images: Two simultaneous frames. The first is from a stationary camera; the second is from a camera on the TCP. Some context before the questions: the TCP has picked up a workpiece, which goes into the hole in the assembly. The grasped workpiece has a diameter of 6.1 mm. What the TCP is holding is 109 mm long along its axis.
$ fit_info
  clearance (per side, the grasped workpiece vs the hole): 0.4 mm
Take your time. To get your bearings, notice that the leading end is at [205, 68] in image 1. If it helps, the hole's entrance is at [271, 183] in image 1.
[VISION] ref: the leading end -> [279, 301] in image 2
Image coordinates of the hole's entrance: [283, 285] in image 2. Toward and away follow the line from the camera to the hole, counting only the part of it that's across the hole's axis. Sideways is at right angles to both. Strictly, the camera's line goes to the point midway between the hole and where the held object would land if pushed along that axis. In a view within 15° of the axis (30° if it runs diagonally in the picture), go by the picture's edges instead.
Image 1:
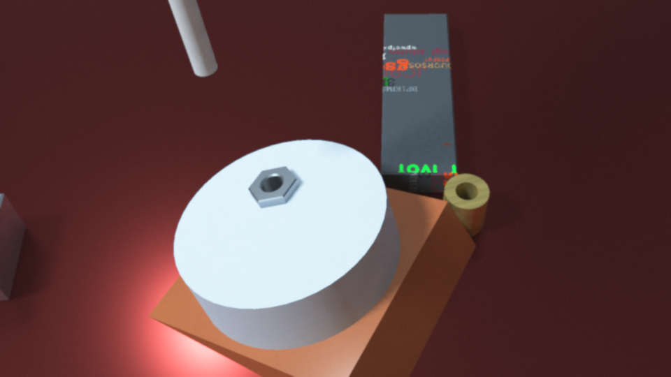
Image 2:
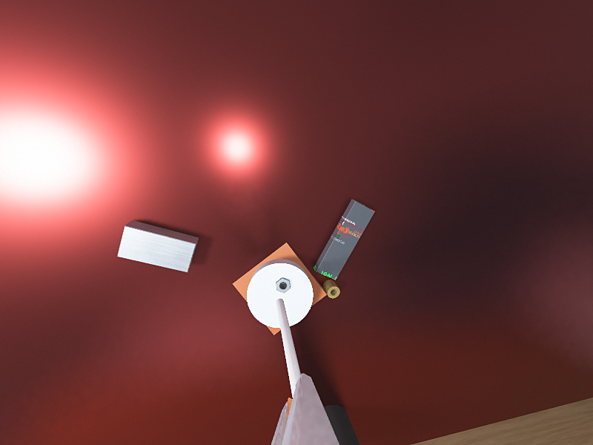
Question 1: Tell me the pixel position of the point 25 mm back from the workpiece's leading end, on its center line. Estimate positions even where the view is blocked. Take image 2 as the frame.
[283, 318]
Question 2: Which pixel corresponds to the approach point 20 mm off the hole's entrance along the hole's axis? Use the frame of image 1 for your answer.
[249, 133]
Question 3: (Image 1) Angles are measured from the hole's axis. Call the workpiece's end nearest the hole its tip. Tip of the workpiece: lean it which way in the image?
Right
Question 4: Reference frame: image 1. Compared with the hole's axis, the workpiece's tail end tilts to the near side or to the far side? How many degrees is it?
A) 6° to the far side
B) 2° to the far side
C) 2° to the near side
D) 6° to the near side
D
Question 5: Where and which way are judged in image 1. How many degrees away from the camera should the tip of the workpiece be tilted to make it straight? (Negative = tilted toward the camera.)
-6°
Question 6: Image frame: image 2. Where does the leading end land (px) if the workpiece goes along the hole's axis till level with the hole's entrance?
[279, 285]
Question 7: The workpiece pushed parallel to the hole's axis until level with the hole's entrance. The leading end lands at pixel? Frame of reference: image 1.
[262, 186]
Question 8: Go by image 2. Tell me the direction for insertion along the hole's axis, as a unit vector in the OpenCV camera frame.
[-0.06, -0.07, 1.00]
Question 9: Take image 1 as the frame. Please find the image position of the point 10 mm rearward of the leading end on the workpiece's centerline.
[194, 36]
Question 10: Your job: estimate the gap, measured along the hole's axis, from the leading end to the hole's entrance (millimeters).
44.0
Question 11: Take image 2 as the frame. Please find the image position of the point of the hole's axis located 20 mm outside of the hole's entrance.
[283, 292]
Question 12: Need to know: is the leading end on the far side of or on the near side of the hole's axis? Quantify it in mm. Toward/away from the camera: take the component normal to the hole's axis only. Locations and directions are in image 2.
0.5 mm to the near side
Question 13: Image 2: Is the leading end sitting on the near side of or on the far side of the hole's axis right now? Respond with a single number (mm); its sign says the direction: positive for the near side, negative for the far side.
0.5
